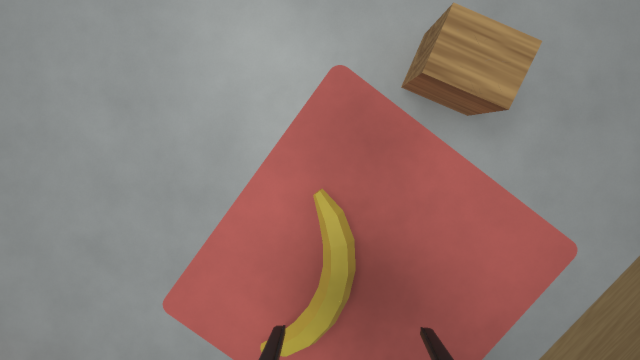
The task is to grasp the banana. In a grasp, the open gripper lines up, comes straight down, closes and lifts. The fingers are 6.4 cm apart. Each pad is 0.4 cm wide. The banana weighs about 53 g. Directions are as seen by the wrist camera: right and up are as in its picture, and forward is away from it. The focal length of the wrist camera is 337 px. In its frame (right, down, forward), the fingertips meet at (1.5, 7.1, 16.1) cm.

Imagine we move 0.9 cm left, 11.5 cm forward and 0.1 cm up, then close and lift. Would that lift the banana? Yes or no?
Yes
